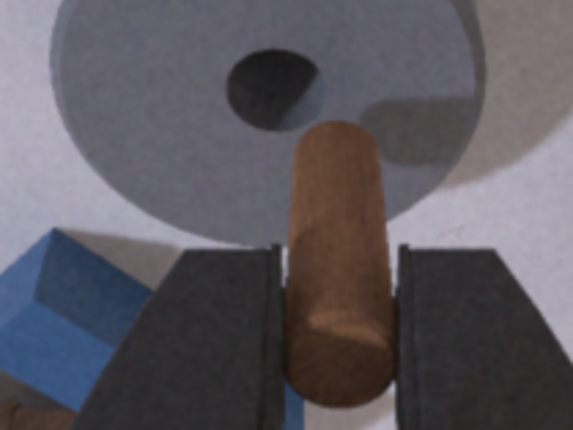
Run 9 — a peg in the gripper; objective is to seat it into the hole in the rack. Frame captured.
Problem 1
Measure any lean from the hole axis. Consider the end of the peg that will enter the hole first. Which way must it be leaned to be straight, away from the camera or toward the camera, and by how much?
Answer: Toward the camera, 13.6°

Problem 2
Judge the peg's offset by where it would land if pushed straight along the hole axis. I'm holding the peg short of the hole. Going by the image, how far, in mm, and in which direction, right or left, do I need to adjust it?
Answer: 7 mm, left

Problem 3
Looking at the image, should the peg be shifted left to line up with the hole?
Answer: Yes

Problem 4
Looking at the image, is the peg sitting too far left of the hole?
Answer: No

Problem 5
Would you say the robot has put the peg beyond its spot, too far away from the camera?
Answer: Yes
